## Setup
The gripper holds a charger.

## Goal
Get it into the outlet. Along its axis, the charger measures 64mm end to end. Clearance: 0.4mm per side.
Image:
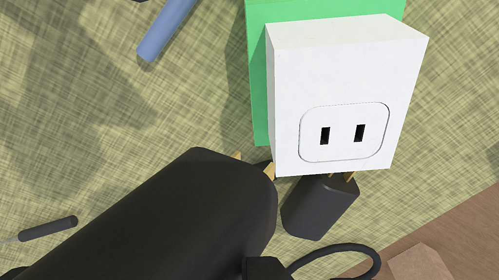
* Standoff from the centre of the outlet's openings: 13.5 mm
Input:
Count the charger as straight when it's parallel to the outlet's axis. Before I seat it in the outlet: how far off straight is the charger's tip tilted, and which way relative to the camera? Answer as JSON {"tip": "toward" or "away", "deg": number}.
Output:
{"tip": "away", "deg": 16}
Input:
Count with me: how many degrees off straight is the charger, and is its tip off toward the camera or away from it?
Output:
16 degrees, away from the camera.
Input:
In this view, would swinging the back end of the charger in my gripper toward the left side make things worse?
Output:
Yes
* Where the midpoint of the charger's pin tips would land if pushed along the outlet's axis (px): [253, 139]
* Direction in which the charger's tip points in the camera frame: [0.50, -0.45, 0.74]
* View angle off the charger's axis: 45°
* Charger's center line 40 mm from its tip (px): [172, 254]
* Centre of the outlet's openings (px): [342, 134]
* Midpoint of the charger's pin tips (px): [255, 163]
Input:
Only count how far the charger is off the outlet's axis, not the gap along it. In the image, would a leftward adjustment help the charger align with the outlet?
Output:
No
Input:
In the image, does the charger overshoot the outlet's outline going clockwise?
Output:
Yes.
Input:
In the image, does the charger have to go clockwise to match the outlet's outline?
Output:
No.
